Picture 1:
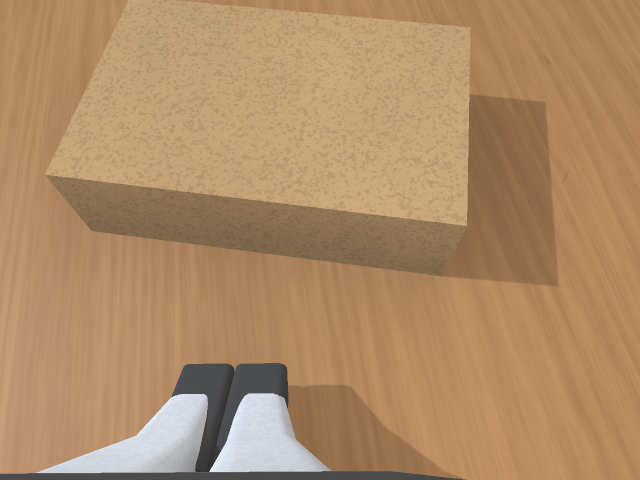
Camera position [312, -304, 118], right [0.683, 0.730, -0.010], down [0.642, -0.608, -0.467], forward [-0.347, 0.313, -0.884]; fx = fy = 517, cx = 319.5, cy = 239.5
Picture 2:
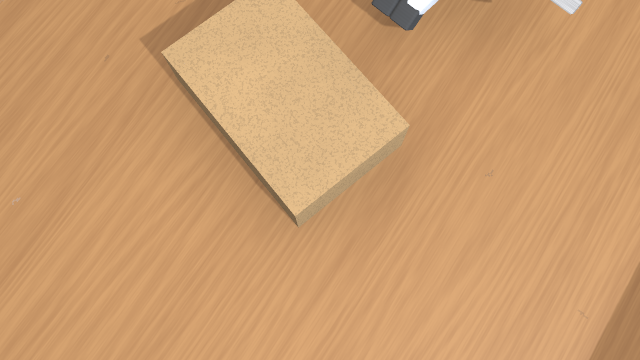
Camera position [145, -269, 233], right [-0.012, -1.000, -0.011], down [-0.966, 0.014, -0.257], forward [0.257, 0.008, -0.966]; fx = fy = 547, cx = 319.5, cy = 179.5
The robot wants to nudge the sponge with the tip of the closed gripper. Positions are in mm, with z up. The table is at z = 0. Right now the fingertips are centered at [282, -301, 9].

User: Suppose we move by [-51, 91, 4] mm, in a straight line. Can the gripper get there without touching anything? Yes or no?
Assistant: No
